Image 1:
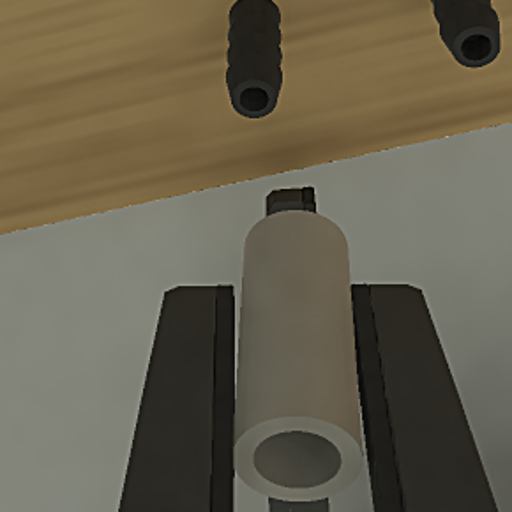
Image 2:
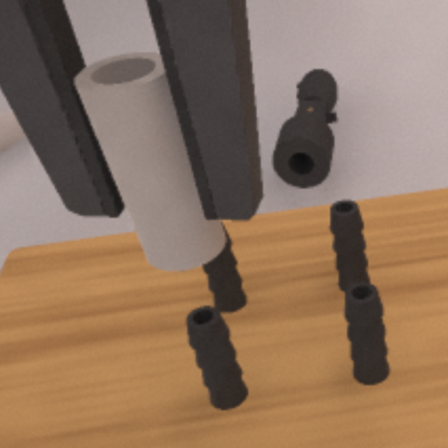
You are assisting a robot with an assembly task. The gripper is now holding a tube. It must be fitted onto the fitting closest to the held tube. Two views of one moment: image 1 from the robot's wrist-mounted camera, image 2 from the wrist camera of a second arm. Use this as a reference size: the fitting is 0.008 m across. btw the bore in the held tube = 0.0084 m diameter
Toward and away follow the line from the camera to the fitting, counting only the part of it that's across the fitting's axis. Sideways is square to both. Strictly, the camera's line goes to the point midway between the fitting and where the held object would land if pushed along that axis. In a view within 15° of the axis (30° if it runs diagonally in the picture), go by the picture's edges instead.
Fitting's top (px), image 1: (254, 99)
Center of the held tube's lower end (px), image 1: (295, 248)
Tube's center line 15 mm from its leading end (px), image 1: (296, 345)
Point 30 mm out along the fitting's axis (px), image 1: (252, 253)
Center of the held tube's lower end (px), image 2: (187, 247)
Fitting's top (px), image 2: (203, 317)
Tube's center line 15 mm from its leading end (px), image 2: (157, 165)
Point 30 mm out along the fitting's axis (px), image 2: (156, 179)
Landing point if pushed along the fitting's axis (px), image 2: (218, 343)
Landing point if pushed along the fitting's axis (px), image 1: (291, 140)
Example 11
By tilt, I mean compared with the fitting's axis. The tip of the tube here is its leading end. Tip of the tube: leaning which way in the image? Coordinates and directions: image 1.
Right
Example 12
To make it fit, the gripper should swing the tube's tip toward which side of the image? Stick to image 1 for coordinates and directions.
Left
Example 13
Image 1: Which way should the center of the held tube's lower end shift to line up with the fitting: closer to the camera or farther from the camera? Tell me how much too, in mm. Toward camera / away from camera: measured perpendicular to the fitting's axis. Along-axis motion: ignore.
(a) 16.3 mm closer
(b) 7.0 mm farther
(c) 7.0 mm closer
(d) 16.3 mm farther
c
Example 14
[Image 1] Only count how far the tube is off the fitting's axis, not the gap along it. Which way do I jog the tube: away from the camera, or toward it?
toward
